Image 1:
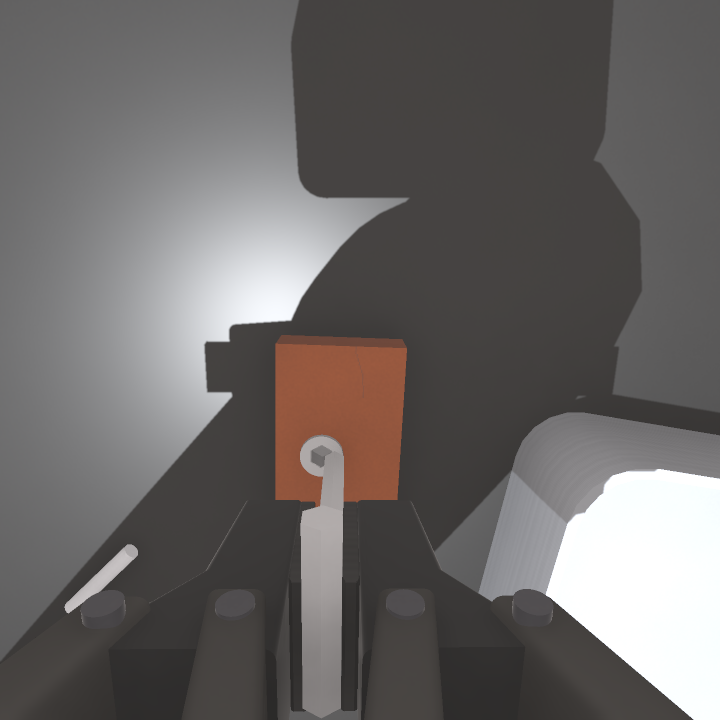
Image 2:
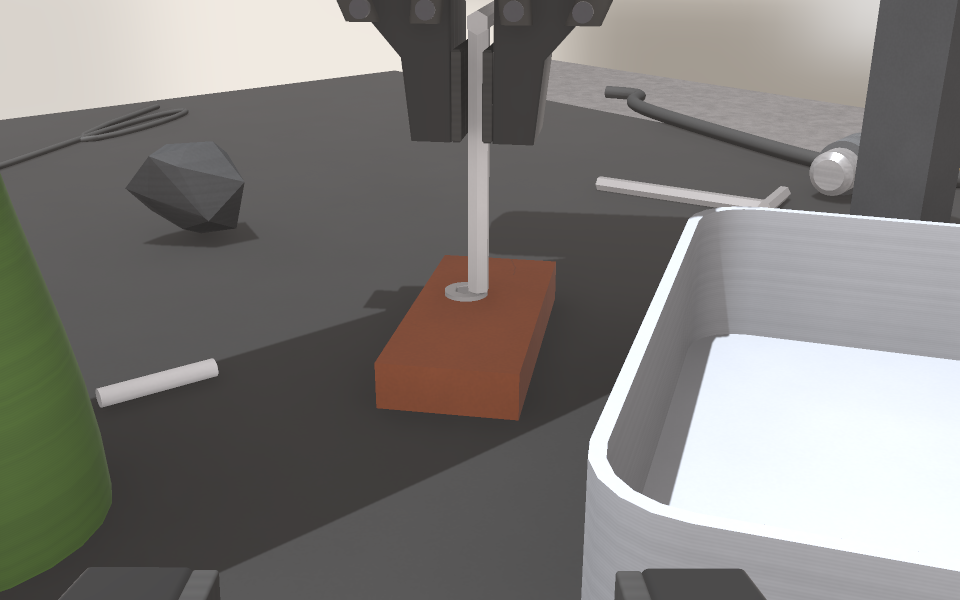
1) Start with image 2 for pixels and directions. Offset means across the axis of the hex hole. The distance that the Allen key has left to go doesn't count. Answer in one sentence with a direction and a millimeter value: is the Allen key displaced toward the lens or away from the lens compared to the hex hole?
It is displaced 1.5 mm toward the lens.
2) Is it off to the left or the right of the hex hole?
right
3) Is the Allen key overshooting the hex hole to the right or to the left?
right
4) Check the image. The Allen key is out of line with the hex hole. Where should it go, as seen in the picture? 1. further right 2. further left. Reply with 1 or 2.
2
